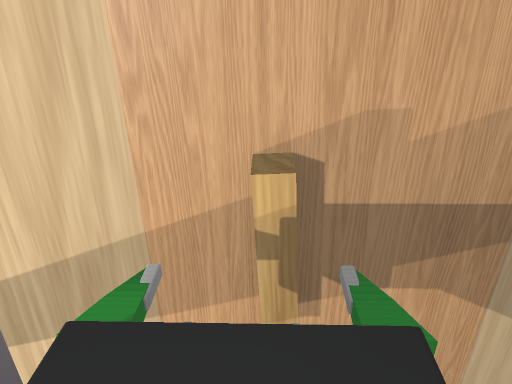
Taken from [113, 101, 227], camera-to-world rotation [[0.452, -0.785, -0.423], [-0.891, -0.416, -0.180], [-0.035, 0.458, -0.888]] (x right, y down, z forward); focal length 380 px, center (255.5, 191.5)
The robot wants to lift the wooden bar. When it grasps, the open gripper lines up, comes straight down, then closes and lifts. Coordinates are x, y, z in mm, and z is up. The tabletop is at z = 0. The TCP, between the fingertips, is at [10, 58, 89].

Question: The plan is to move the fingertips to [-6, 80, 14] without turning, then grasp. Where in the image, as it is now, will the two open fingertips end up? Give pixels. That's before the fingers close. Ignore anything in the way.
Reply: [150, 198] and [276, 199]

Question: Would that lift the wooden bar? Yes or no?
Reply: No

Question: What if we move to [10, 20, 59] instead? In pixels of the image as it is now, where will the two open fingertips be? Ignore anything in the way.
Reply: [240, 259] and [390, 261]

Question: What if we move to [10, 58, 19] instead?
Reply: [190, 197] and [321, 197]
